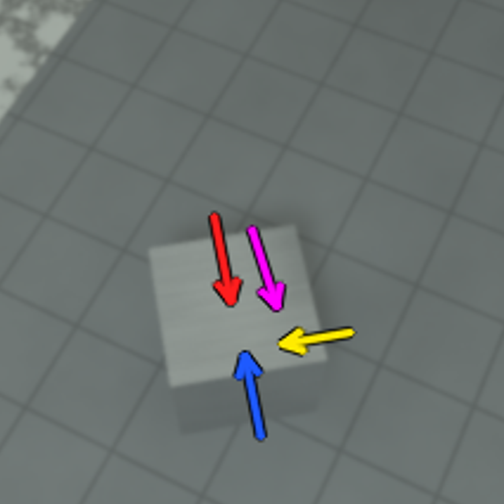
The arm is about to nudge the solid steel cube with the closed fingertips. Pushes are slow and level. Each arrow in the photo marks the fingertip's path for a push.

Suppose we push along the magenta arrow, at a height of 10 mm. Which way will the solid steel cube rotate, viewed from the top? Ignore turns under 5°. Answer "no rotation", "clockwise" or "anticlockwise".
clockwise

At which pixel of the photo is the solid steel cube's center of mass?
(236, 333)

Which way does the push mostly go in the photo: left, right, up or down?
down

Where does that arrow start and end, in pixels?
From (251, 229) to (276, 306)
